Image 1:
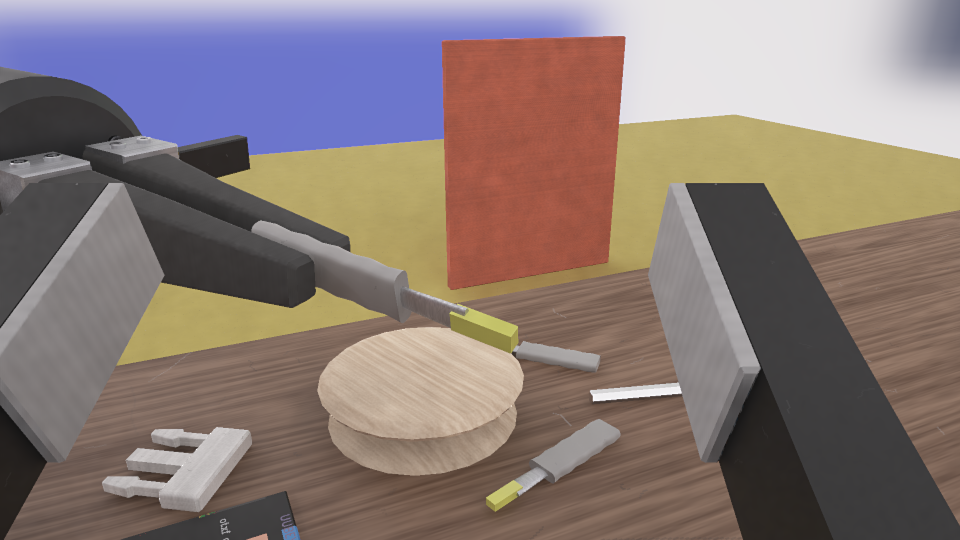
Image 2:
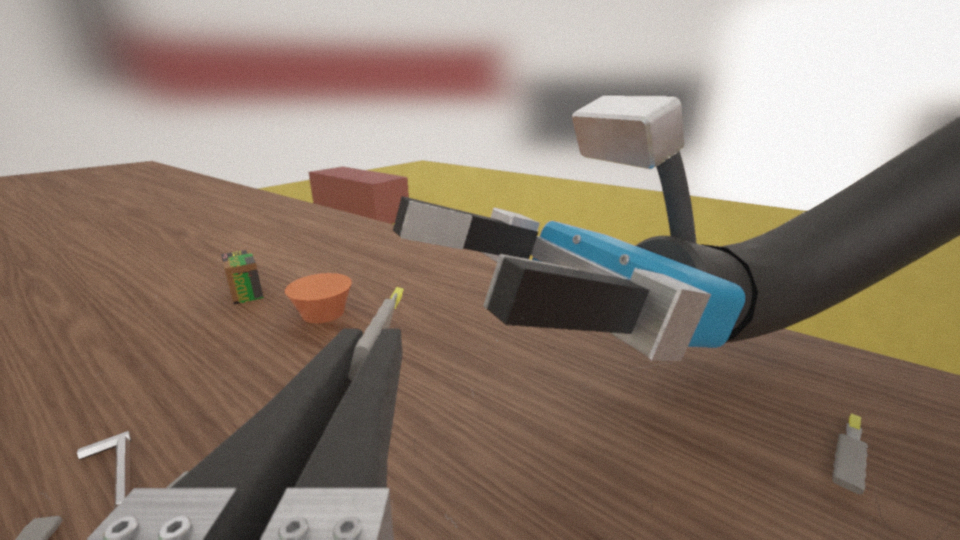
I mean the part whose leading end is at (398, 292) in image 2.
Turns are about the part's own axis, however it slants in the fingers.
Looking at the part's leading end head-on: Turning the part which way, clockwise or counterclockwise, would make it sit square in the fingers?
clockwise
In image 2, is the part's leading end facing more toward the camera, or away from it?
away
